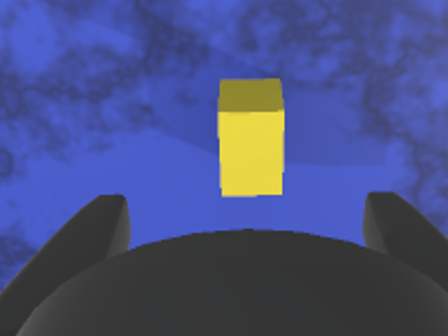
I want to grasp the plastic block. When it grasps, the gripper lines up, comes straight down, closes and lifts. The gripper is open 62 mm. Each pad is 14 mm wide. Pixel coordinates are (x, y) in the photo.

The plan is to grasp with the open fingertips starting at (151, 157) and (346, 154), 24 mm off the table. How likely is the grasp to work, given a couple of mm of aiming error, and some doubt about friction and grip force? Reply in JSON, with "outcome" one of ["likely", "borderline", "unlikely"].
{"outcome": "borderline"}
